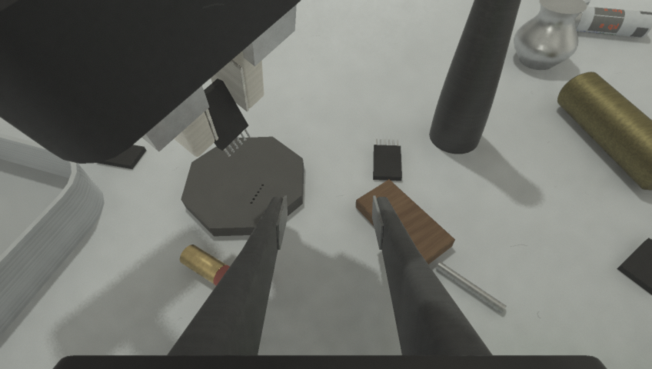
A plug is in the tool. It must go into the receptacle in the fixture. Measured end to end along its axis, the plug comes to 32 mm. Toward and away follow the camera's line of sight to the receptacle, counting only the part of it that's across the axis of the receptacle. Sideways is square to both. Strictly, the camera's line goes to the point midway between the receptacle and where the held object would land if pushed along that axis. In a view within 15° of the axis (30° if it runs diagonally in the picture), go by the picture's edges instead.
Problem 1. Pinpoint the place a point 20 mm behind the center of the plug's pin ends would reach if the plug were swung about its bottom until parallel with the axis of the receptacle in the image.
[228, 111]
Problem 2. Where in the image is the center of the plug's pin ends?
[239, 146]
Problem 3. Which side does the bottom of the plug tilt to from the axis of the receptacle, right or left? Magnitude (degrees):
11.4° right
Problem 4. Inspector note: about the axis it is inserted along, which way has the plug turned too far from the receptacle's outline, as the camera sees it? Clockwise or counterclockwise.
clockwise
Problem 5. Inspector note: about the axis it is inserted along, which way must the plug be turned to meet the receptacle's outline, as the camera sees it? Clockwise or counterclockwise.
counterclockwise
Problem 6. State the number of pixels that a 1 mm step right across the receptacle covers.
1.9
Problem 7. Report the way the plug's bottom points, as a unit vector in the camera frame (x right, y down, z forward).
[0.22, 0.55, 0.80]
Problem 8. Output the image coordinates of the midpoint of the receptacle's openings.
[257, 193]
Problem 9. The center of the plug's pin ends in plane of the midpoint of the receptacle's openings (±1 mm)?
no
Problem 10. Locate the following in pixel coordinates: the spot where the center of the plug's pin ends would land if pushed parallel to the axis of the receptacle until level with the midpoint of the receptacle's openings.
[256, 199]
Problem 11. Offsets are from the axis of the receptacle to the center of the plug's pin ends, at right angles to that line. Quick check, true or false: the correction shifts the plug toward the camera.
False
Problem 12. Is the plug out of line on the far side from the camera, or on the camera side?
On the camera side, 3.6 mm.
